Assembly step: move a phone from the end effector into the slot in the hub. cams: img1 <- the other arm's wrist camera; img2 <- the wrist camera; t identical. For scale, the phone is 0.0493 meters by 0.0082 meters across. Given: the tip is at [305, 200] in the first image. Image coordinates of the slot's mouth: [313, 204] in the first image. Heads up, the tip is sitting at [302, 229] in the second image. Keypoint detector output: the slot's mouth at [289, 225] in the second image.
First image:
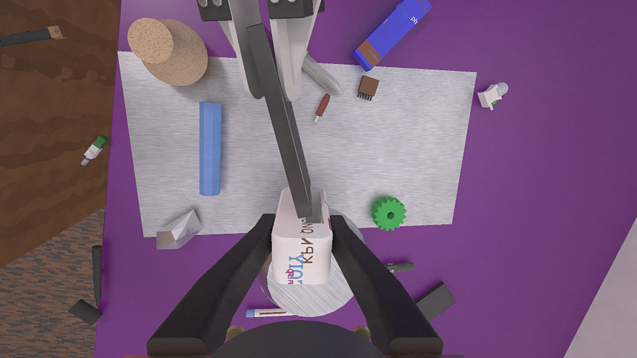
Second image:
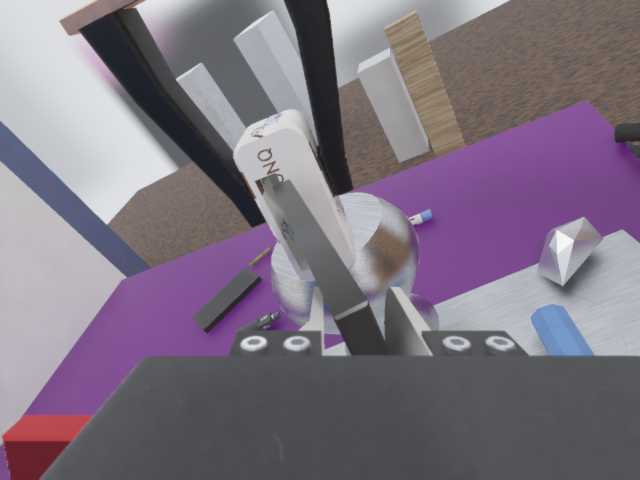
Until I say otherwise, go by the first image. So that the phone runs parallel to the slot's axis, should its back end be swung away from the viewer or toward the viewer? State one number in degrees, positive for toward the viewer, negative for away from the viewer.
-1
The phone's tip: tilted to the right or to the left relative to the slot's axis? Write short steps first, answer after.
Tip at [305, 200]
50 mm back along its center line: [286, 125]
If it were straight, that would be at [308, 123]
The difference has a component of 21.6 px to the left
At about 1.67 px/mm, that's 21.6 / 1.67 = 12.9 mm
Its back end leans asin(12.9 / 50) = 15° that way, so its tip points to the right
Answer: Right
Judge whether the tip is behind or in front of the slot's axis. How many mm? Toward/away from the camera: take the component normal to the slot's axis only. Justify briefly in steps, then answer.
The first image: tip at [305, 200], slot at [313, 204]
The second image: tip at [302, 229], slot at [289, 225]
Let g be the gap along the axis, d the offset away from the first image's camera, and s the offset to the right in the first image
s ≈ -5.2 mm
In the first image it looks 2.7 mm out along the axis: 0.91 g + 0.41 d + 0.01 s = 2.7
In the second image it looks 1.1 mm out along the axis: 0.48 g + 0.76 d + 0.44 s = 1.1
Solving: g = 1.4 mm, d = 3.6 mm
Answer: 3.6 mm behind
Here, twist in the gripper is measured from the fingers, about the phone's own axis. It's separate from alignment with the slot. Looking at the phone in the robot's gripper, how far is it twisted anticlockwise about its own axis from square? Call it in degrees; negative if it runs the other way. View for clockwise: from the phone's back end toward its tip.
22
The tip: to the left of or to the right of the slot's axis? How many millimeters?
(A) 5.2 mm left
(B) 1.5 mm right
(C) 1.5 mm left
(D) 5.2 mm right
A
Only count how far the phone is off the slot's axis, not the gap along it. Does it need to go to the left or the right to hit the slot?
right
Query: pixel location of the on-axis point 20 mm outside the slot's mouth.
[314, 175]
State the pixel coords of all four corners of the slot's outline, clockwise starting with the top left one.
[306, 190], [319, 190], [323, 223], [305, 223]
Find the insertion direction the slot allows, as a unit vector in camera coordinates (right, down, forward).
[-0.04, 0.95, 0.32]
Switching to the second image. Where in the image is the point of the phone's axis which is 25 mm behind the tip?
[314, 252]
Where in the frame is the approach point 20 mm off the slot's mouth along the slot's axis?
[286, 248]
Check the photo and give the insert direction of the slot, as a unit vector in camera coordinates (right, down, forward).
[0.00, -0.50, 0.86]
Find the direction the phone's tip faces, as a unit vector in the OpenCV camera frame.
[-0.23, -0.39, 0.89]
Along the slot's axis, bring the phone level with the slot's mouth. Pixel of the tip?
[302, 228]
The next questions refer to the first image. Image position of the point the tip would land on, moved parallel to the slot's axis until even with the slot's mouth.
[305, 202]
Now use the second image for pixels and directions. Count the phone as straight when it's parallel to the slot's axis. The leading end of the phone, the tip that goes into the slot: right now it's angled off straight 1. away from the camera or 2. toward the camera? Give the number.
1
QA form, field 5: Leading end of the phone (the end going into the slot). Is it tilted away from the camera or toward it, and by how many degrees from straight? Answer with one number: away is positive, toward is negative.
8°
